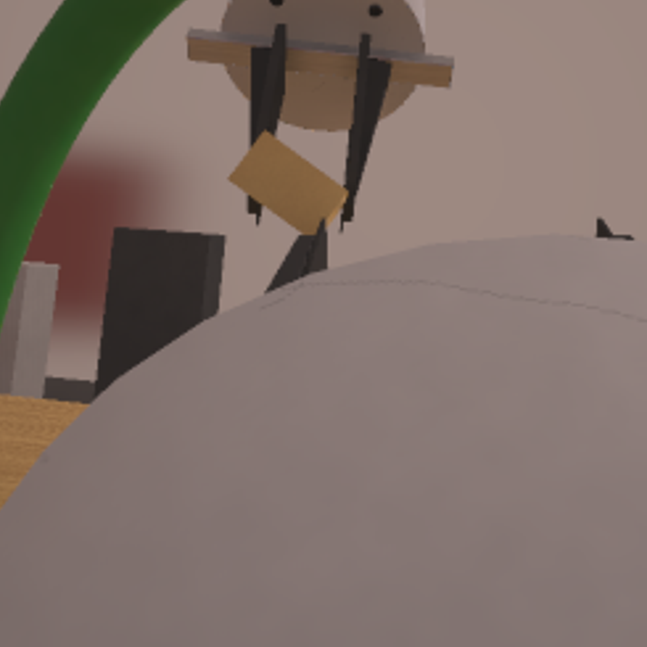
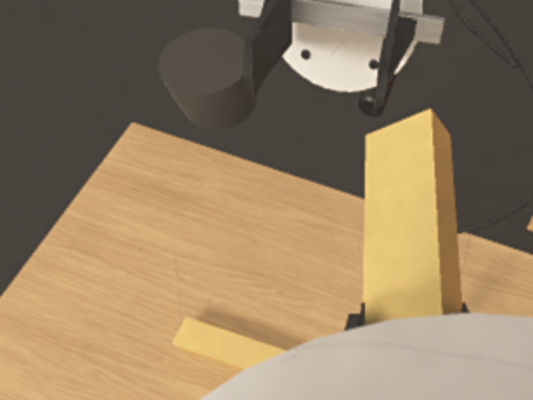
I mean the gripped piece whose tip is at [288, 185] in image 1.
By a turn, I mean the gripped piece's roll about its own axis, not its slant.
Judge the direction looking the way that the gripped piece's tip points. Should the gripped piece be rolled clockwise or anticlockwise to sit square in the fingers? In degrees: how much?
31° clockwise
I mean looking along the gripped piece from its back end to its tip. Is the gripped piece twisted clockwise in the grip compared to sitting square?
no
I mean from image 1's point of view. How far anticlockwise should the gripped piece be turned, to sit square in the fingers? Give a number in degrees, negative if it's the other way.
31
